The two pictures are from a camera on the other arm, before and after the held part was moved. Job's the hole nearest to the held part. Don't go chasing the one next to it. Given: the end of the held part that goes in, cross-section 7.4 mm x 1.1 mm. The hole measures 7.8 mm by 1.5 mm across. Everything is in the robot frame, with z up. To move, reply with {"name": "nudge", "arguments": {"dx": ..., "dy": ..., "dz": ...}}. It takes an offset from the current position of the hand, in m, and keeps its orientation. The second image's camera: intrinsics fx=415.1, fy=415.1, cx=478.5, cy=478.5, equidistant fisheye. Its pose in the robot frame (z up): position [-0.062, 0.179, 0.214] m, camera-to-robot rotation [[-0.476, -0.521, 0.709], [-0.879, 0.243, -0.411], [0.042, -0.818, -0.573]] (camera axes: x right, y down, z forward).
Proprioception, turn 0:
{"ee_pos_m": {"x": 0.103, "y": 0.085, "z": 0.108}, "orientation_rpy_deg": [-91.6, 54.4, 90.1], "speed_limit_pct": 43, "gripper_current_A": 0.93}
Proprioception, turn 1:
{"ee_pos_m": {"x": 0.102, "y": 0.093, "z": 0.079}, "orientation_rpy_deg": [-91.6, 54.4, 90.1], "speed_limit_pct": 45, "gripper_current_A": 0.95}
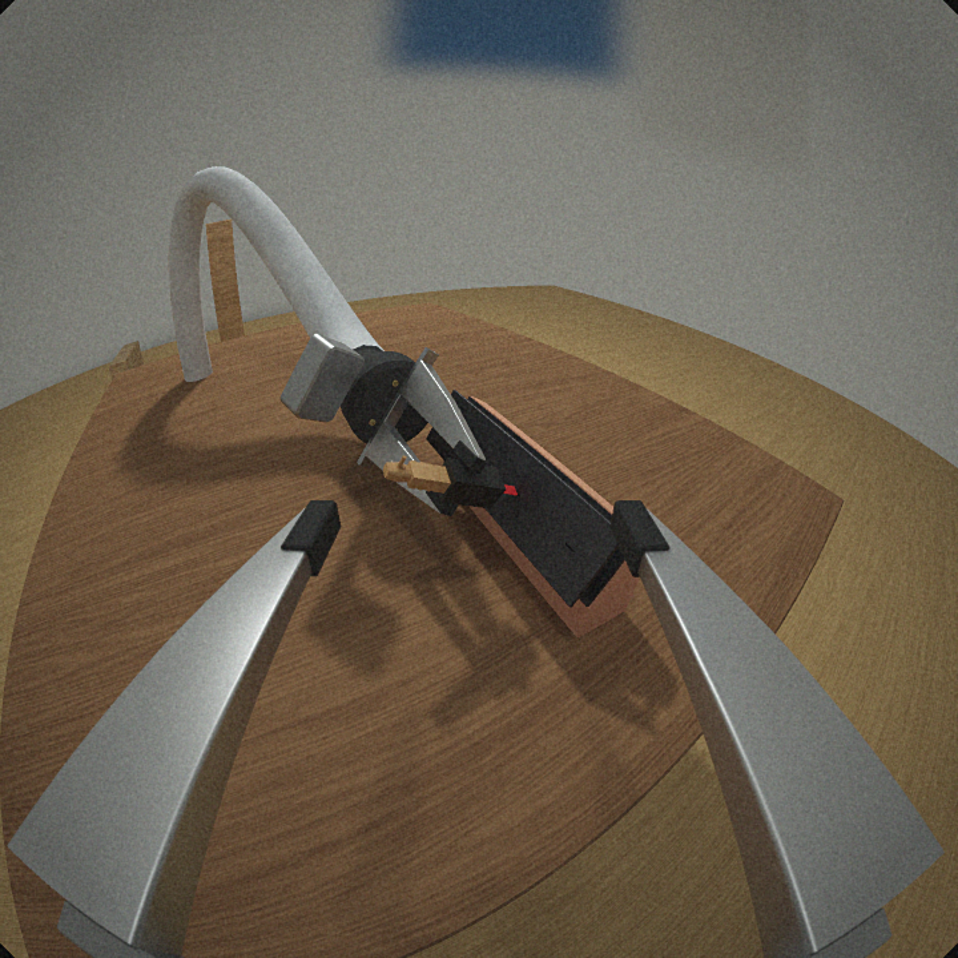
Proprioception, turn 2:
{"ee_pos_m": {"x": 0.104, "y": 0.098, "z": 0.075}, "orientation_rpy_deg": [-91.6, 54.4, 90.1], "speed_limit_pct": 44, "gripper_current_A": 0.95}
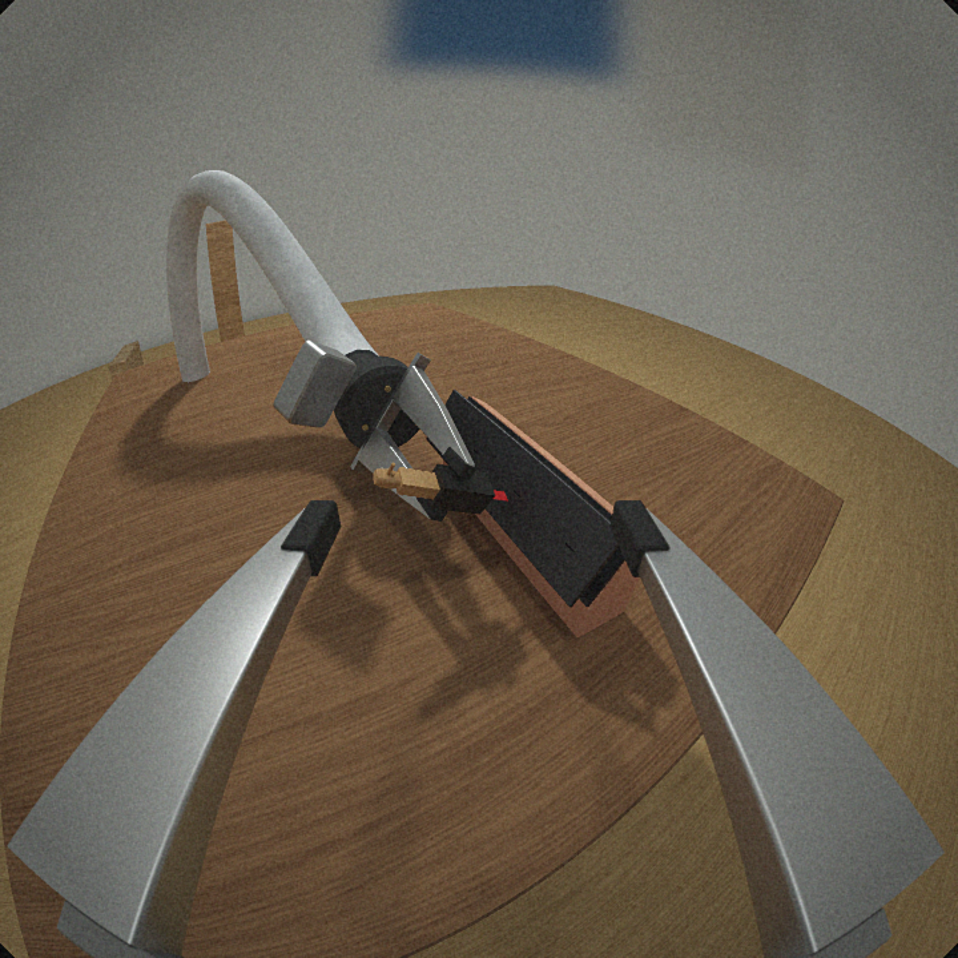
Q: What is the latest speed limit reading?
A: 44%
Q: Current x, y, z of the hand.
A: {"x": 0.104, "y": 0.098, "z": 0.075}
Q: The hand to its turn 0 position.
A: {"name": "nudge", "arguments": {"dx": -0.001, "dy": -0.013, "dz": 0.033}}
